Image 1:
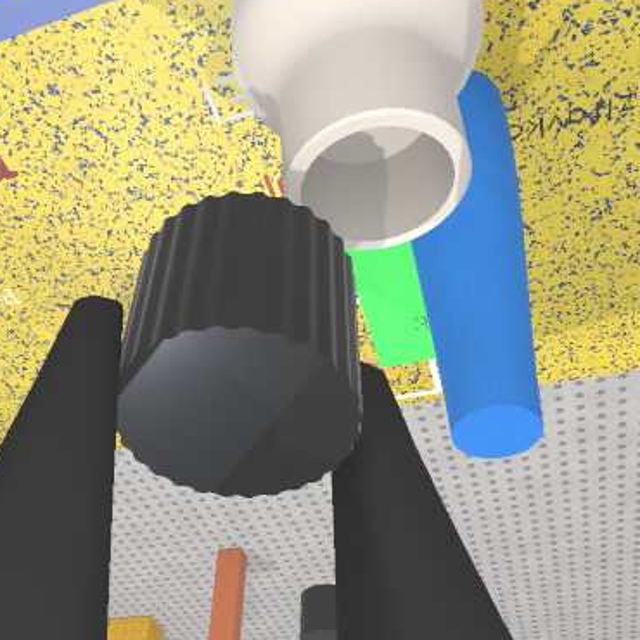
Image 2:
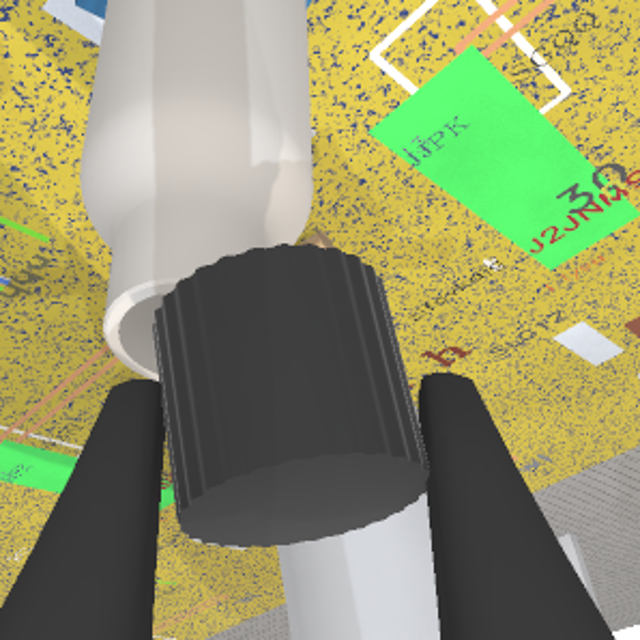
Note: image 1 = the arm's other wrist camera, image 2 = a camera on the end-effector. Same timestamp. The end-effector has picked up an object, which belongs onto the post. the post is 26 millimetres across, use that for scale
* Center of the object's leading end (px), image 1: (246, 285)
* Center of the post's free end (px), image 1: (376, 188)
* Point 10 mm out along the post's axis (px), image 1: (384, 242)
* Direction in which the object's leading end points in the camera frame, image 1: [0.07, -0.74, 0.67]
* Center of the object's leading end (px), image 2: (269, 317)
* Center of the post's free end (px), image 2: (188, 339)
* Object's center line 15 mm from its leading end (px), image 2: (289, 419)
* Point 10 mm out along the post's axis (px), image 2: (185, 392)
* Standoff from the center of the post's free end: 9.5 mm
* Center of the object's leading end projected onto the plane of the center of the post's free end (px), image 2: (269, 263)
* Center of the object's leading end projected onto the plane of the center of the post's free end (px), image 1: (245, 236)
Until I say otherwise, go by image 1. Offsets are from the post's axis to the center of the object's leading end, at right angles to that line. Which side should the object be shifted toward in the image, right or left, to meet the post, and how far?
Right, 19.4 mm
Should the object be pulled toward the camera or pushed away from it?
pulled
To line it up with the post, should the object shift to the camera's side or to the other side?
the camera's side
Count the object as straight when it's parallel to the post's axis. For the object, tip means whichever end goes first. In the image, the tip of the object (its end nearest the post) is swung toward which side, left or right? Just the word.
right
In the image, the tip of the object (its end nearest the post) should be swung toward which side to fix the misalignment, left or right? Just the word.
left
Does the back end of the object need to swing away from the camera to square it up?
Yes
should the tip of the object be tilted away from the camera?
no
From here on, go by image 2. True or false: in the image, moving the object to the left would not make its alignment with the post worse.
True
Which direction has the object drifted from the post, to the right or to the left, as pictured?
It has drifted to the right.
